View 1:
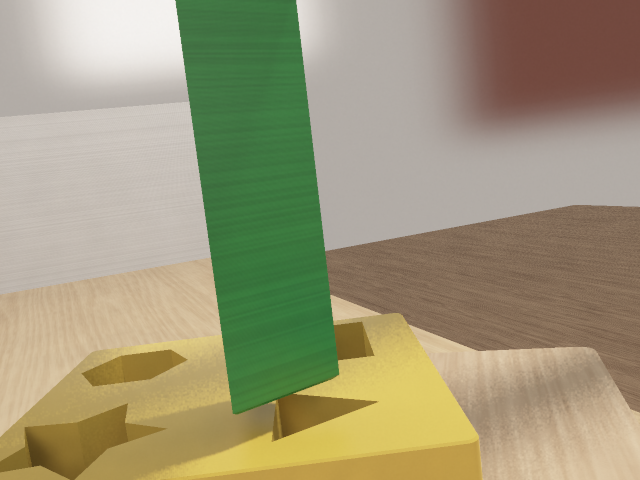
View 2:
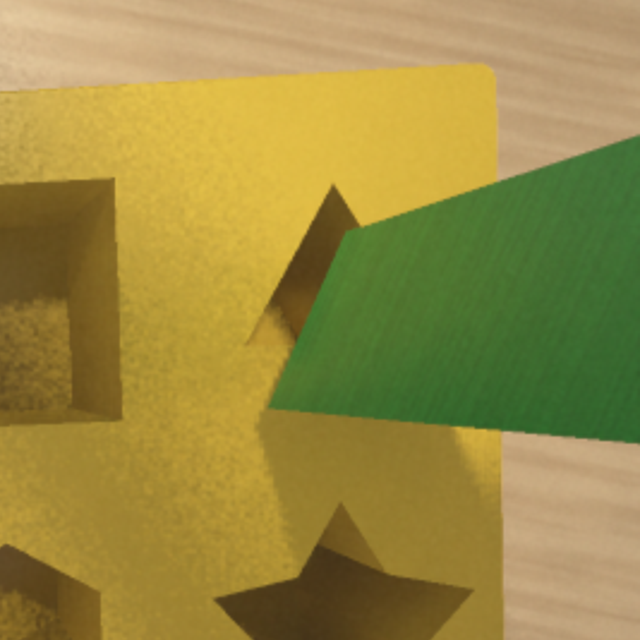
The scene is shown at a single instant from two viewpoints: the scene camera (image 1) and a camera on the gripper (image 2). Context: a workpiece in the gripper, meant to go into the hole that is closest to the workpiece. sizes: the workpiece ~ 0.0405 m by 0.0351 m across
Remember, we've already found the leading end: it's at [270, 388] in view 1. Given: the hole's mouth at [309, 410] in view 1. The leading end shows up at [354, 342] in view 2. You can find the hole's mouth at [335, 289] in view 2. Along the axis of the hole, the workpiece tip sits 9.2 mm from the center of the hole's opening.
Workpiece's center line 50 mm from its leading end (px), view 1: [250, 239]
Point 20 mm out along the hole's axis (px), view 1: [302, 352]
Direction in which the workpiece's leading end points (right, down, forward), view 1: [0.11, 0.98, 0.13]
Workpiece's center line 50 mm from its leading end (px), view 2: [502, 331]
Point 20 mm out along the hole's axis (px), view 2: [380, 281]
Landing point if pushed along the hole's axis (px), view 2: [335, 343]
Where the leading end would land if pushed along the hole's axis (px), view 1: [273, 414]

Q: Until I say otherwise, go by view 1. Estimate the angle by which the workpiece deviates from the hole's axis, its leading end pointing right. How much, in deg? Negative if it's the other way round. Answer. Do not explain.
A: 0

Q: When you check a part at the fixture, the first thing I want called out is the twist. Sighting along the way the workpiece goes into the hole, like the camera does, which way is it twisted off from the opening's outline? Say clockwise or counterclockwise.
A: counterclockwise

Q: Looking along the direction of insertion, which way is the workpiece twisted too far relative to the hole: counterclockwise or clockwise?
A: counterclockwise

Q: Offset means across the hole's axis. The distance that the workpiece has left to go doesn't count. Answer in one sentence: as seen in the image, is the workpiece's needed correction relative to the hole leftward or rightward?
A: Its needed correction is rightward.

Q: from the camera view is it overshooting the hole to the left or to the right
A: to the left
